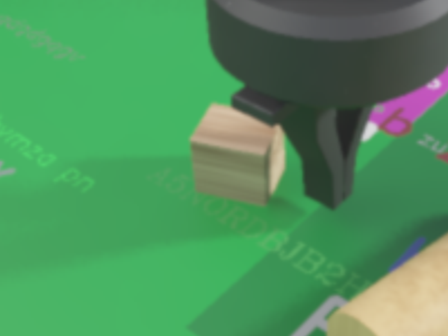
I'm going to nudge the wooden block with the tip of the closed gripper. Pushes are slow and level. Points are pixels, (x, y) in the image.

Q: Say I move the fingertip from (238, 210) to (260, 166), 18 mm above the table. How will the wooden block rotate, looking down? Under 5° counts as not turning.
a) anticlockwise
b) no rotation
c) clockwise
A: a
